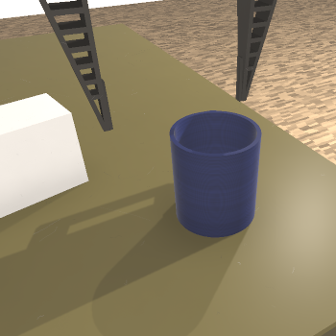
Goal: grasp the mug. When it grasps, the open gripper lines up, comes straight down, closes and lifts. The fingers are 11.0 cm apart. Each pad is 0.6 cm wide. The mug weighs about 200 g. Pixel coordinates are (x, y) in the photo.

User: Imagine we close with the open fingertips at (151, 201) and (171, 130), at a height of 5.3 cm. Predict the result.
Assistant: The fingers miss it, and close on air.
